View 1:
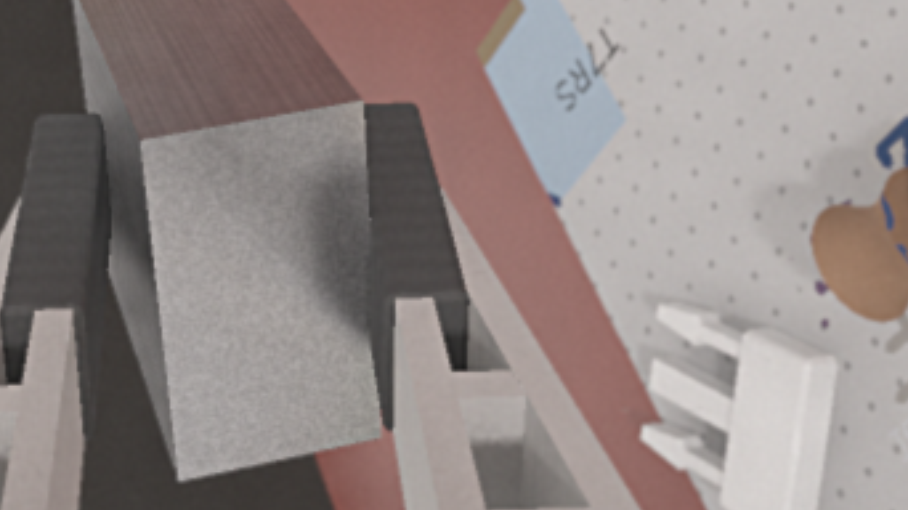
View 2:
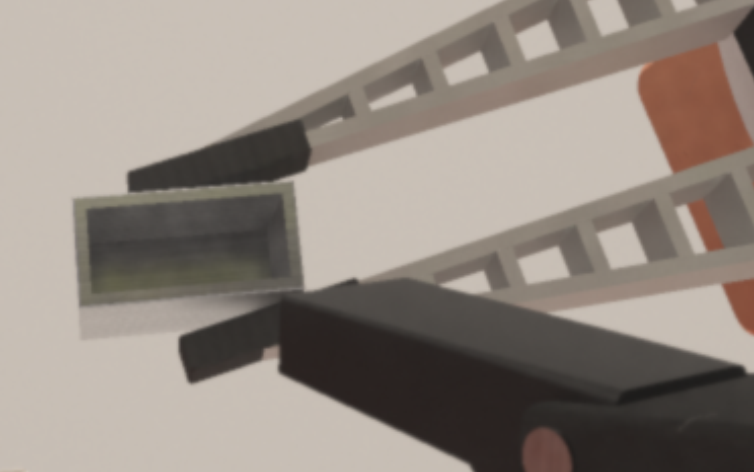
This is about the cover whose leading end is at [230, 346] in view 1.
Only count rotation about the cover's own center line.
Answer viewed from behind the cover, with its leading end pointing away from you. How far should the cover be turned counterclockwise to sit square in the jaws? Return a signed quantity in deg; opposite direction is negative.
-13
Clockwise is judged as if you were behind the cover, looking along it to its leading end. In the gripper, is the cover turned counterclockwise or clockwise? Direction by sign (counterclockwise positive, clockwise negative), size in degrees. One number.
13
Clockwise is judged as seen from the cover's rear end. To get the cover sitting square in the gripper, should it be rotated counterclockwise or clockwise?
clockwise
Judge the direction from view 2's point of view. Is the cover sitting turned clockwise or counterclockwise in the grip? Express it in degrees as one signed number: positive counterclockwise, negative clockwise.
-13
